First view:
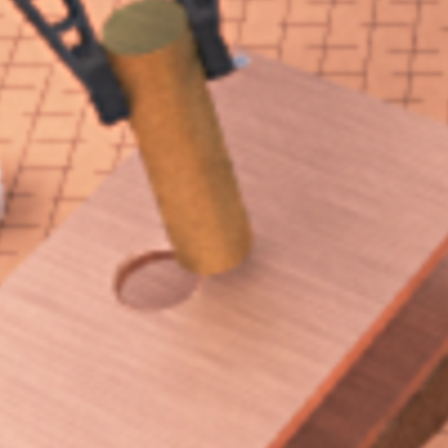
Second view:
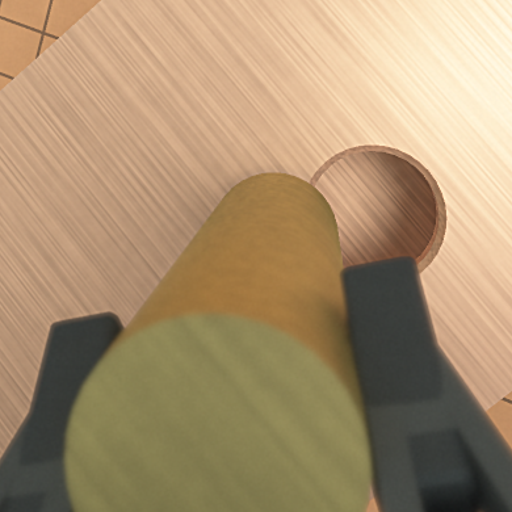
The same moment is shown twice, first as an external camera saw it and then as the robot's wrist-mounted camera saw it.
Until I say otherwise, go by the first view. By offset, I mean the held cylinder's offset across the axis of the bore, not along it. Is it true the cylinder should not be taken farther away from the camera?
Yes
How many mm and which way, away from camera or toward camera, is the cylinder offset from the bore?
3.5 mm away from the camera.
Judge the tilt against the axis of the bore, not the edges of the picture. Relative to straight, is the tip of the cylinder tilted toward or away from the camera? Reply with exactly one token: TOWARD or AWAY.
TOWARD
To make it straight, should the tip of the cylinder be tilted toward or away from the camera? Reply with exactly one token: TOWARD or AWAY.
AWAY
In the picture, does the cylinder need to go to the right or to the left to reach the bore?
It needs to go to the left.
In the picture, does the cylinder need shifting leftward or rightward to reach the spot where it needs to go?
It needs shifting leftward.
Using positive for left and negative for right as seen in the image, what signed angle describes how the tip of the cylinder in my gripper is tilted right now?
-3°
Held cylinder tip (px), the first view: [214, 245]
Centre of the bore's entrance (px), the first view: [157, 277]
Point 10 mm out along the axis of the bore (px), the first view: [149, 249]
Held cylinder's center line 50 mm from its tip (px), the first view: [165, 94]
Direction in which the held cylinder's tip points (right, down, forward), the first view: [0.16, 0.69, 0.71]
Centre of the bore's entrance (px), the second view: [372, 216]
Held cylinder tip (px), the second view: [274, 236]
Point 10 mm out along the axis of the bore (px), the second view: [374, 227]
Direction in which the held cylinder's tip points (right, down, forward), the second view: [0.10, -0.01, 0.99]
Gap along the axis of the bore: 2.3 mm
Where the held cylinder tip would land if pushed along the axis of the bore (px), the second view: [275, 233]
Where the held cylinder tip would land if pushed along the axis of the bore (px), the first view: [215, 251]
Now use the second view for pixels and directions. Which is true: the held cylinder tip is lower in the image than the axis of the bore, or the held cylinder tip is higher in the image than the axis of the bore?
Lower
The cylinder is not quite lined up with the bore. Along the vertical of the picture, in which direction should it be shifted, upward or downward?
Upward
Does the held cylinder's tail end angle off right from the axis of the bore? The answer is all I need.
Yes
